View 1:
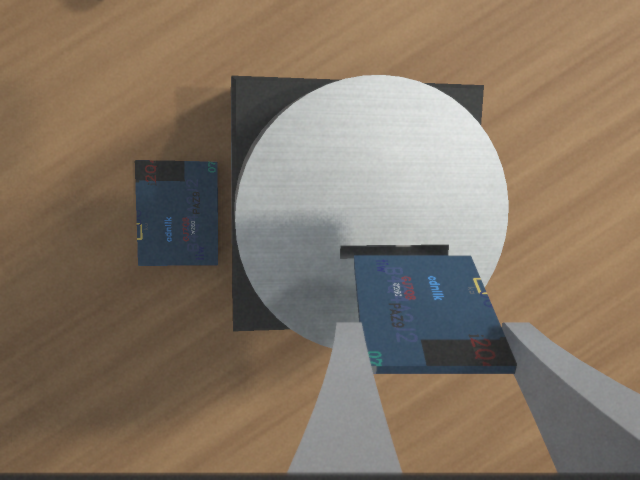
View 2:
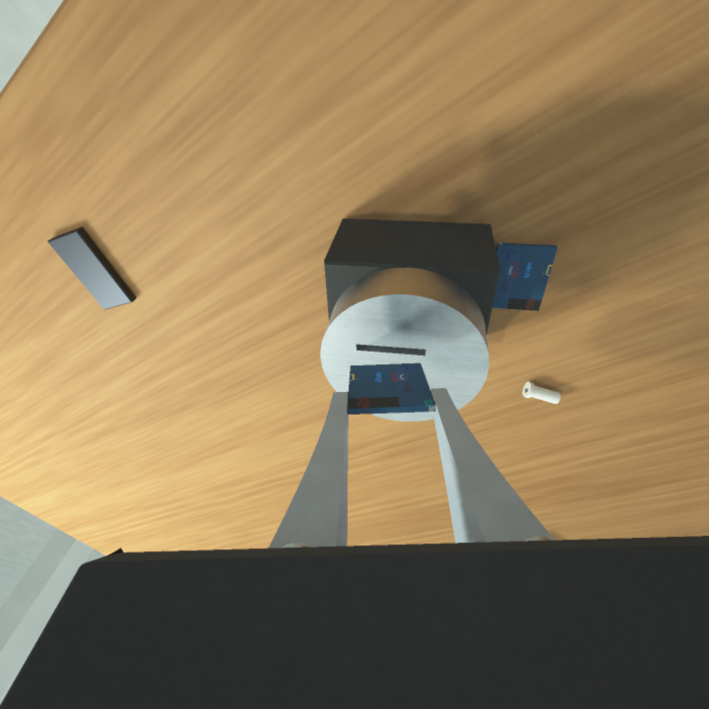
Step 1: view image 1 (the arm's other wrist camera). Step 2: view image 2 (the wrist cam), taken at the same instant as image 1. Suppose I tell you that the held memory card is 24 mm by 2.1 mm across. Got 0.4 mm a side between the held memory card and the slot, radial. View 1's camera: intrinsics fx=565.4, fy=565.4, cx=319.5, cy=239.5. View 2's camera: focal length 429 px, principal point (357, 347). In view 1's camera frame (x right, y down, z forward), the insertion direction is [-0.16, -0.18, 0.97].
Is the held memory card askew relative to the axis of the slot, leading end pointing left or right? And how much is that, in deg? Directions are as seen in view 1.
Right, 8 degrees
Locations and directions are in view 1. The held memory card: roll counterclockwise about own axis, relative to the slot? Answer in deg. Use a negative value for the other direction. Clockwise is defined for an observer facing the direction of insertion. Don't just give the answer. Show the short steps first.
Across its leading end, its midline runs from (353, 259) to (470, 259)
Matched to the slot, that would run from (354, 257) to (469, 261)
So it's rolled about 3° counterclockwise
=> +3
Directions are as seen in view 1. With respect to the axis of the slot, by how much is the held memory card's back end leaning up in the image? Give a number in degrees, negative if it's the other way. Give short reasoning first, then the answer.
Leading end at (412, 259)
30 mm back along its center line: (438, 361)
If it were straight, that would be at (473, 301)
The difference has a component of 62.7 px down in the image
At about 6.04 px/mm, that's 62.7 / 6.04 = 10.4 mm
Its back end leans asin(10.4 / 30) = 20° that way, so its leading end points up in the image
=> -20
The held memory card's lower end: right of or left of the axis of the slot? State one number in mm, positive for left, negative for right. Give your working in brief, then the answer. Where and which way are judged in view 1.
Leading end at (412, 259), slot at (395, 251)
Gap along the axis ≈ 9.0 mm
Pushed straight in, it lands at (399, 250)
Its miss has a component of 4.0 px right
Scale that way ≈ 4.36 px/mm
Offset = 4.0 / 4.36 = 0.9 mm
=> -0.9
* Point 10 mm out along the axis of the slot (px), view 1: (409, 261)
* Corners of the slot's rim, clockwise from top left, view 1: (340, 245), (449, 244), (448, 257), (339, 258)
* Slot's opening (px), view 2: (390, 349)
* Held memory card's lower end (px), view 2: (385, 366)
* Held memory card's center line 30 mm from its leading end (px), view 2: (390, 406)
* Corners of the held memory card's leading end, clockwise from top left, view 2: (350, 365), (420, 362), (420, 368), (350, 371)
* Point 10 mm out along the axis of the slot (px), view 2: (387, 368)
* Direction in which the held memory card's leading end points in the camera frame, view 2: [0.01, -0.32, 0.95]
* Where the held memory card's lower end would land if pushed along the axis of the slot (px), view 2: (388, 350)
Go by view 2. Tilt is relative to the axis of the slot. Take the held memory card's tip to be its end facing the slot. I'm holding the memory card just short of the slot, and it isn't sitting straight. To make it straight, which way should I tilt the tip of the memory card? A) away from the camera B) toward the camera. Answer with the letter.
B
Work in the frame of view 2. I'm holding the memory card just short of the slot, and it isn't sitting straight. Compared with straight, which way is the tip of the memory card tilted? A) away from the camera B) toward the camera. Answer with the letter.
A
